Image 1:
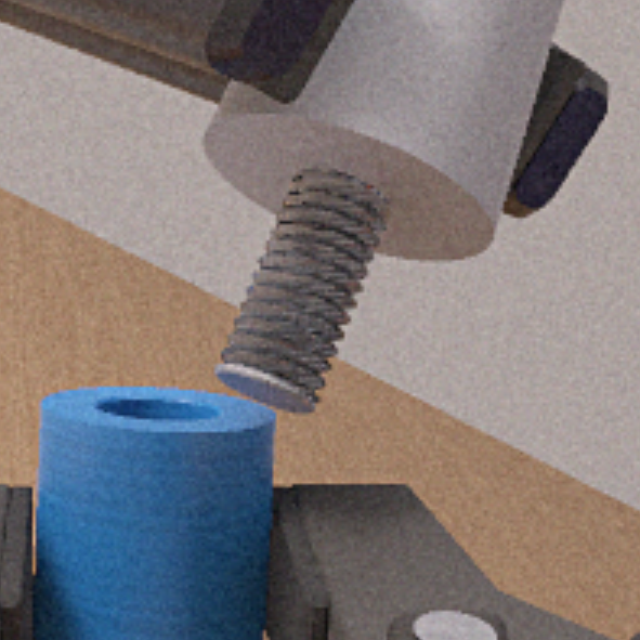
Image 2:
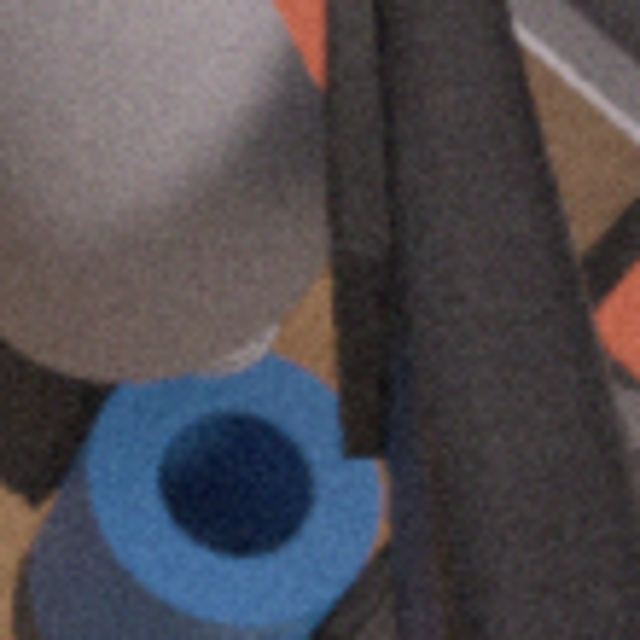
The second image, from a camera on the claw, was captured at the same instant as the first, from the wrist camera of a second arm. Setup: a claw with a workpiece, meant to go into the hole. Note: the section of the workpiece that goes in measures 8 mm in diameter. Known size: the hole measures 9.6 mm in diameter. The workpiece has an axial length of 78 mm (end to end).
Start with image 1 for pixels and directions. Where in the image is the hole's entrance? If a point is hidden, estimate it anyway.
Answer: (157, 407)
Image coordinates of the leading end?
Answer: (263, 393)
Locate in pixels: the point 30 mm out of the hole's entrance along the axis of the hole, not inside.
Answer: (175, 17)
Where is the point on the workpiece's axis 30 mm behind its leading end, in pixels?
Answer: (401, 43)
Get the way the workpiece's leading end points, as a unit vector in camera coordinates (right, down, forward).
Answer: [-0.40, 0.88, -0.25]
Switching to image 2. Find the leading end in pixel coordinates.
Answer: (218, 319)
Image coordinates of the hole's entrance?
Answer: (236, 481)
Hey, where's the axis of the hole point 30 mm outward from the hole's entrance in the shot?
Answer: (382, 260)
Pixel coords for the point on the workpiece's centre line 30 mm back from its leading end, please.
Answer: (83, 81)
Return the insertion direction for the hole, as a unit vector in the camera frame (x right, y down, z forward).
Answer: [-0.25, 0.46, 0.85]
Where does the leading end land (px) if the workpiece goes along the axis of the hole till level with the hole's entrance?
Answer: (208, 337)
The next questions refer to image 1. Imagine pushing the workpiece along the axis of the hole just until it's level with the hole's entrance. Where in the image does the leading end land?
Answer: (261, 428)
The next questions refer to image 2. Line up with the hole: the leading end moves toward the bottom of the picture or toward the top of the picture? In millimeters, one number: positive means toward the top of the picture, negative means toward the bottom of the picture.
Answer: -9.3
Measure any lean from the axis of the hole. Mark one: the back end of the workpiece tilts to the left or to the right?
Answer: left
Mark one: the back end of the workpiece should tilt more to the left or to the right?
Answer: right
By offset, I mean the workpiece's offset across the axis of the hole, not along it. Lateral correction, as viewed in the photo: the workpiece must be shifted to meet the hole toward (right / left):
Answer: Right
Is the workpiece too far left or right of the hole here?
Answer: left
